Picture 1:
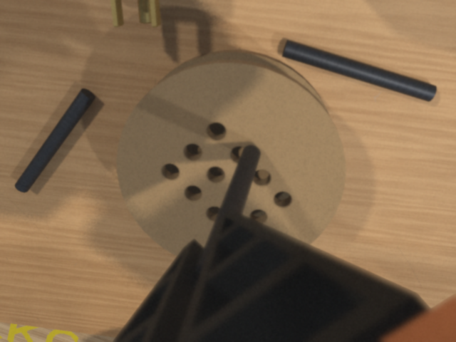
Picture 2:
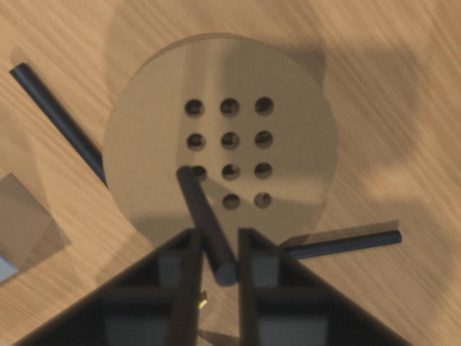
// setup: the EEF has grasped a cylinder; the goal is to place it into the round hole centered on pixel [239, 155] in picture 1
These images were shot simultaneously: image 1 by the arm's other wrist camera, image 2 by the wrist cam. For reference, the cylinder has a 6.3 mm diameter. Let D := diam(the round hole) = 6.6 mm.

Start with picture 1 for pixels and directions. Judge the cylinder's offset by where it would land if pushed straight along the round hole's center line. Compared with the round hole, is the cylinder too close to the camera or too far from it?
Too close
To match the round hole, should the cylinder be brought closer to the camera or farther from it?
Farther
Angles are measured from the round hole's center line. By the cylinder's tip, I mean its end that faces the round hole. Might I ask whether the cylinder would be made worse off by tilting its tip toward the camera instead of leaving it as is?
Yes
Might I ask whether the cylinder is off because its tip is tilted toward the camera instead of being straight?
Yes
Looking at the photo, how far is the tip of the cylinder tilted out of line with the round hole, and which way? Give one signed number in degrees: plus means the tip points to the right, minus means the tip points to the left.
7.5°
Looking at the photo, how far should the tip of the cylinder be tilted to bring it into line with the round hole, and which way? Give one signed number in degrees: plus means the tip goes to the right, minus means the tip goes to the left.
-7.5°
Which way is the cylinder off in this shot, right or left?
It's off to the right.
